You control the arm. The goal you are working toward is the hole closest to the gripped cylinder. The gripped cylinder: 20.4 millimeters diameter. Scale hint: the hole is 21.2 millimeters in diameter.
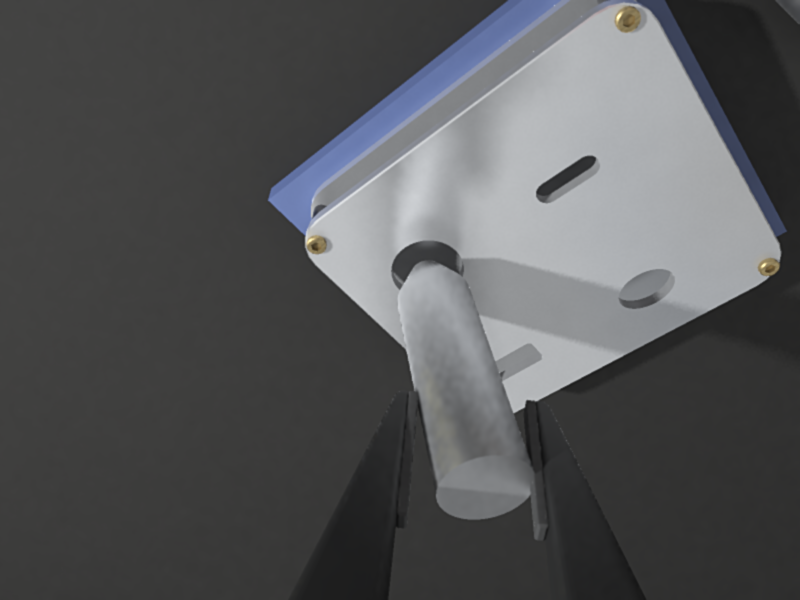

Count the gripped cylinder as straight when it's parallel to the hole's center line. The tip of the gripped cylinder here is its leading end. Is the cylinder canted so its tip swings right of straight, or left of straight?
Left
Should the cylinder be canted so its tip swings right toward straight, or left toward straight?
Right
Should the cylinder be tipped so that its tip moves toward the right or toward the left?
Its tip should move toward the right.
